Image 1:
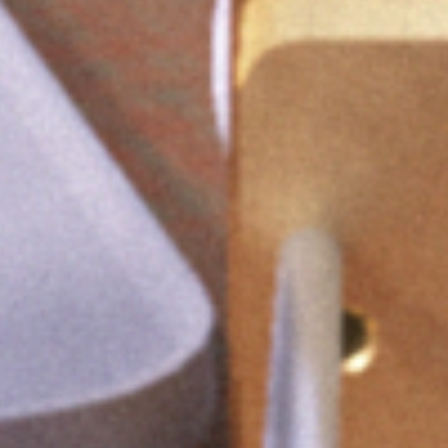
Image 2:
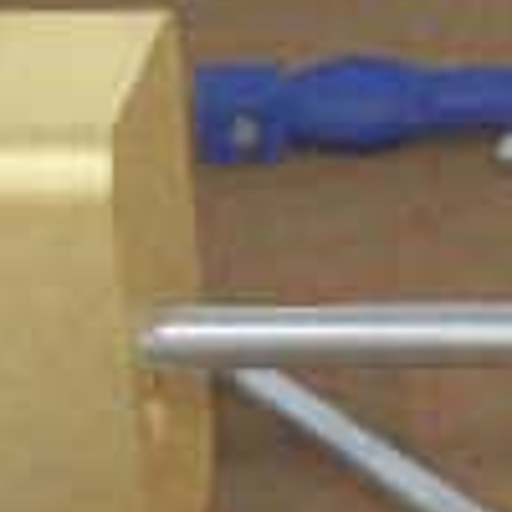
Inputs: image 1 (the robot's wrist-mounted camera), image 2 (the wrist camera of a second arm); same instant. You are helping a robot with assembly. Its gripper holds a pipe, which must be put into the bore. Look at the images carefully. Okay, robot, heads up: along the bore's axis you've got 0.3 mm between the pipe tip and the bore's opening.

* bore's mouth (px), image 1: (339, 339)
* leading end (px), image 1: (310, 256)
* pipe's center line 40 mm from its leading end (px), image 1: (302, 424)
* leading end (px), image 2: (145, 338)
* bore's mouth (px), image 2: (156, 407)
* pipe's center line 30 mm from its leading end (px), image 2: (410, 337)
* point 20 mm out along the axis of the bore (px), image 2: (326, 408)
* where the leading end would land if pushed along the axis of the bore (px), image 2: (142, 338)
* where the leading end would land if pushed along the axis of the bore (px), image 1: (310, 255)
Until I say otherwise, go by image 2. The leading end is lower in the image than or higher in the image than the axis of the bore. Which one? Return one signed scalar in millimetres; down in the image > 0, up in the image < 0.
-7.8
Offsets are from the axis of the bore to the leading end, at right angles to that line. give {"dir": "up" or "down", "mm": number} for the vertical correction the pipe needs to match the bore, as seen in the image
{"dir": "down", "mm": 7.8}
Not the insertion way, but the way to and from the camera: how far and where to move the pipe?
8.2 mm farther from the camera
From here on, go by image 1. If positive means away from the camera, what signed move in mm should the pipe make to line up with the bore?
+10.9 mm
